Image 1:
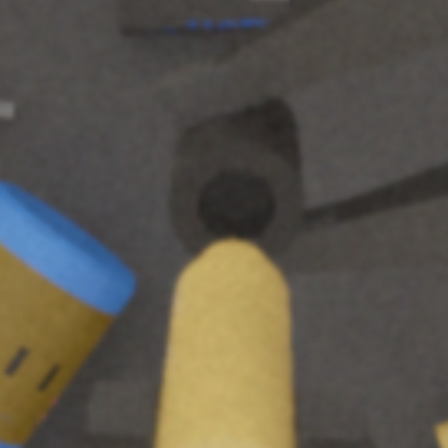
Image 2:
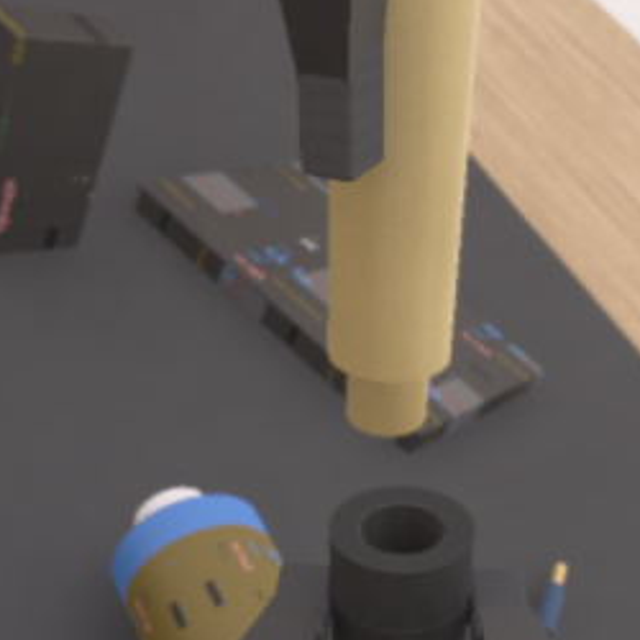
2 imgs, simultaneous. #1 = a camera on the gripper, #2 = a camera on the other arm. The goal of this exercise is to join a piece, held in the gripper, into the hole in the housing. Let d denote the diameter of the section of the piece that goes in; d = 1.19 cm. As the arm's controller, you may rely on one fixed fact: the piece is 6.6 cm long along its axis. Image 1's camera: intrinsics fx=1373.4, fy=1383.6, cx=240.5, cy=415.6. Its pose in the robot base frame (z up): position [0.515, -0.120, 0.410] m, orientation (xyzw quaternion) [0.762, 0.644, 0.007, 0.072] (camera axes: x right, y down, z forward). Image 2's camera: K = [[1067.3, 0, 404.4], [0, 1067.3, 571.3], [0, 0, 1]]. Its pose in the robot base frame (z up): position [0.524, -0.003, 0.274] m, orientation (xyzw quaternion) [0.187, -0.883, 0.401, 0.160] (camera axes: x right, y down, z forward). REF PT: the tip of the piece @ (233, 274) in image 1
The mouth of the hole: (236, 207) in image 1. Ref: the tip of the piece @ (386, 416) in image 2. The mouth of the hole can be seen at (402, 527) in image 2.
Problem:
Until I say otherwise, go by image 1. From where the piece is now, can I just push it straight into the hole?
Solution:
No. Shift the piece 3.3 mm towards the camera. Then push it straight in.
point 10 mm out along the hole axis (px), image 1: (236, 231)
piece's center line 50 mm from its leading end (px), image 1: (226, 432)
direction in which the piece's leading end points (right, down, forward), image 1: [0.01, -0.50, 0.87]
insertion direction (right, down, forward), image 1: [0.00, -0.52, 0.85]
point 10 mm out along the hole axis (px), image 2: (403, 475)
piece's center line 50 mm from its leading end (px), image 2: (402, 59)
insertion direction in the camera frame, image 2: [-0.02, 0.78, 0.63]
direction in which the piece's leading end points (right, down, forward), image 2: [-0.05, 0.78, 0.62]
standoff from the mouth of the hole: 19.5 mm
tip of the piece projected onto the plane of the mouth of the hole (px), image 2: (384, 520)
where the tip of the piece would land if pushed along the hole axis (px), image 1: (233, 225)
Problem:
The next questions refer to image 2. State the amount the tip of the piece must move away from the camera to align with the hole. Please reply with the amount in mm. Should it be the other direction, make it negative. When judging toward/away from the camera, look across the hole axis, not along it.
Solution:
-1.7
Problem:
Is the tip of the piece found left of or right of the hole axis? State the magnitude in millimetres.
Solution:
left, 2.8 mm
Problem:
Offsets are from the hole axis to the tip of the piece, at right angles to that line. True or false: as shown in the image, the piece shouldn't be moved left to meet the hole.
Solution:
True
